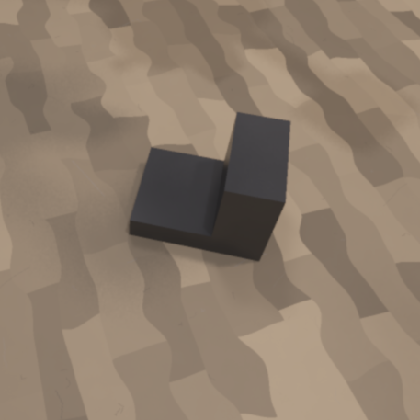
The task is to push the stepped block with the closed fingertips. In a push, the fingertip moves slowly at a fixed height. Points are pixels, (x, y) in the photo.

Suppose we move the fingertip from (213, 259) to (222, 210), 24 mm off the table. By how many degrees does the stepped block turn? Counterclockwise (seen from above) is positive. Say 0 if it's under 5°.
0
